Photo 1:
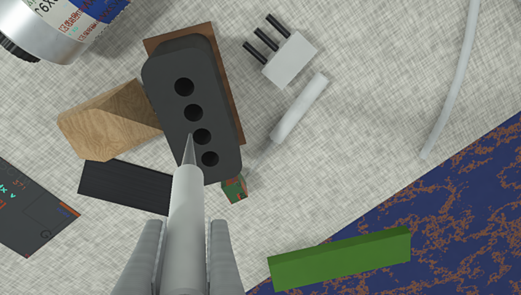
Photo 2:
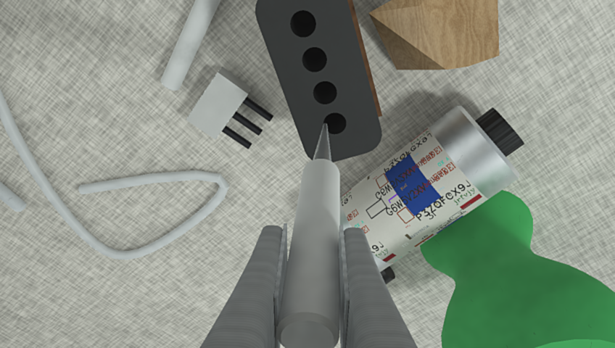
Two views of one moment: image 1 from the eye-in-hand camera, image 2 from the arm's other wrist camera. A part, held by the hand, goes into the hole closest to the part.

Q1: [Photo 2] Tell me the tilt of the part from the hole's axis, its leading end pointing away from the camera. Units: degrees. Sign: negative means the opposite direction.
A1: 0
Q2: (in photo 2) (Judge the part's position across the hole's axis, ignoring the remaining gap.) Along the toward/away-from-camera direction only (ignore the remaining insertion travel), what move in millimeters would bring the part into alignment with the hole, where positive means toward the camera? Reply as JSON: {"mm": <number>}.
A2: {"mm": 2.0}
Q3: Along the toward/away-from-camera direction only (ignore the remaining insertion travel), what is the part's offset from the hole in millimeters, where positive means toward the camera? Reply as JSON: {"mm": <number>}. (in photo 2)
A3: {"mm": -2.0}
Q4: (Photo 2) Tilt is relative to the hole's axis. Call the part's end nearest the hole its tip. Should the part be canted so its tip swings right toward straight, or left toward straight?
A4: Left
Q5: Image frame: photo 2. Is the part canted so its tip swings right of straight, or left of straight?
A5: Right
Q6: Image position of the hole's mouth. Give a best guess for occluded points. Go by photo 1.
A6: [193, 112]
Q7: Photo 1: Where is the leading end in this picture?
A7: [190, 134]
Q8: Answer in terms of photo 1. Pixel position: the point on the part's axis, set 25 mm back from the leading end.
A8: [189, 157]
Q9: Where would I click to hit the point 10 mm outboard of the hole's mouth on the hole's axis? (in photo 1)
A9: [192, 119]
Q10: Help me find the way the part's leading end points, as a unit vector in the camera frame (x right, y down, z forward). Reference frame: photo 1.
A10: [-0.16, -0.44, 0.88]
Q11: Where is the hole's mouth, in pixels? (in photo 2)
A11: [325, 92]
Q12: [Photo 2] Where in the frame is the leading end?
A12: [325, 124]
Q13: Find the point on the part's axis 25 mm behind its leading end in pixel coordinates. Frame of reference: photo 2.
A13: [322, 152]
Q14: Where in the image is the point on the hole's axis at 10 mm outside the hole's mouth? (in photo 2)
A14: [325, 99]
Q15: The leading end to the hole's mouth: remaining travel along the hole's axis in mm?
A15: 35.6 mm
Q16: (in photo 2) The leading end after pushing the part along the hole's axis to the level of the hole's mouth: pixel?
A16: [324, 97]
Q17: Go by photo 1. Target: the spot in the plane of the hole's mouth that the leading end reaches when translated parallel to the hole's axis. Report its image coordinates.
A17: [193, 109]
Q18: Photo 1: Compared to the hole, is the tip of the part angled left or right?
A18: Left.
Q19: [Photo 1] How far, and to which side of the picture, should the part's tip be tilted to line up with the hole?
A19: 2° to the right
